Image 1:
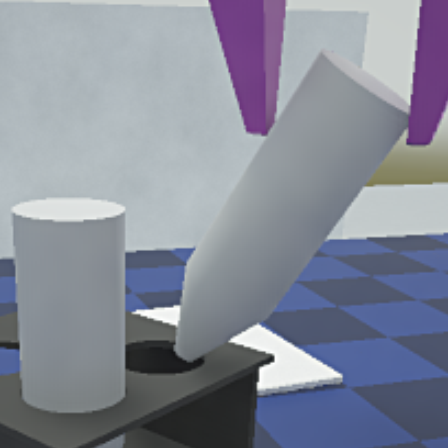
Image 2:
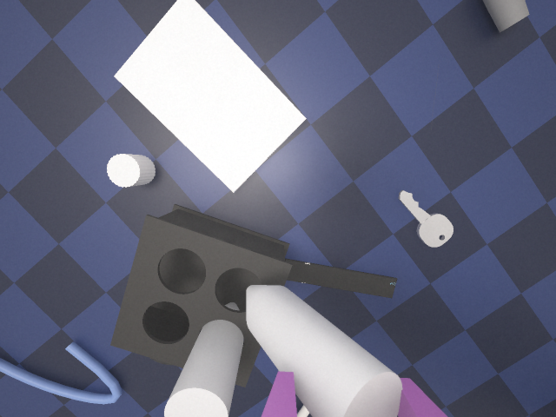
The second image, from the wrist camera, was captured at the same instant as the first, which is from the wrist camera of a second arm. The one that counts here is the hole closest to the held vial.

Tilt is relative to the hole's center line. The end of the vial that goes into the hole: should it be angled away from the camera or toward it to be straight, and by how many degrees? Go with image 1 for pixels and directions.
Toward the camera, 12°
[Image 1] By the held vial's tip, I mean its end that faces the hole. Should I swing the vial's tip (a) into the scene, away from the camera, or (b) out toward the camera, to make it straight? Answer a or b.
b
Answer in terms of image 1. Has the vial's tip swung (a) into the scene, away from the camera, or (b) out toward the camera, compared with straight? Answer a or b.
a
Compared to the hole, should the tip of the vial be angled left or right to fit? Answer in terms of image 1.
Right.
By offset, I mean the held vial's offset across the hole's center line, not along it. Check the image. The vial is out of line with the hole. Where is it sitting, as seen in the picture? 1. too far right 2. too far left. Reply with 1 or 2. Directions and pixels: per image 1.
1
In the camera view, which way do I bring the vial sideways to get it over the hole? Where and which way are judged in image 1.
To the left
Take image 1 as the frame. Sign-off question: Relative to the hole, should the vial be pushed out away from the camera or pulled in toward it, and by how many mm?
Out away from the camera, 1.6 mm
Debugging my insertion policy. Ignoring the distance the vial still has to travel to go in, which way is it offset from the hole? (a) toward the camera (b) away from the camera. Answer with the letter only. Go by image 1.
a
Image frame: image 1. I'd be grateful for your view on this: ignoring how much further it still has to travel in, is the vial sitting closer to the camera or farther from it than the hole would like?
closer
